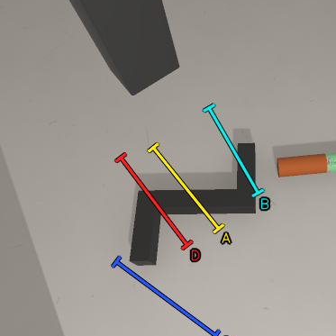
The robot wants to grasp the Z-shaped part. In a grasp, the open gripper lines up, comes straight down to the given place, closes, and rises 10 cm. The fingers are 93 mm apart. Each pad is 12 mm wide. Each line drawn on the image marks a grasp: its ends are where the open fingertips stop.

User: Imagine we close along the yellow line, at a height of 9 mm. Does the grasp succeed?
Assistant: Yes
